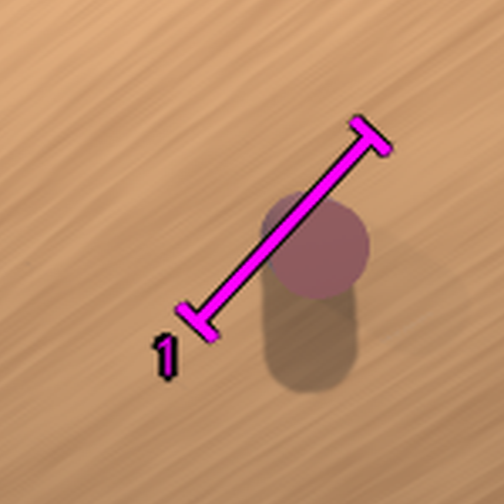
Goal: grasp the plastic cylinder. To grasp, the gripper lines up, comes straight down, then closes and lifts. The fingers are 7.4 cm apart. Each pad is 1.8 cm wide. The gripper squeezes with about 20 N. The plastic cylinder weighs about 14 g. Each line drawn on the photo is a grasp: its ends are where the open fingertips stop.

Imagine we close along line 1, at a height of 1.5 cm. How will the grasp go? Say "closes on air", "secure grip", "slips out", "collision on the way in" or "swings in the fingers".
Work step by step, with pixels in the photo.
Open fingertips: (197, 322) and (370, 136)
Way in: clear.
The fingers overlap it by 1.1 cm from their tips.
Width at the pads: 2.8 cm
Once gripped, the pads press on it about 5° from head-on.
Weight: about 14 g
Center of mass: (312, 243), 0.8 cm horizontally from the middle of where it's gripped
The pads can hold that.
Answer: secure grip
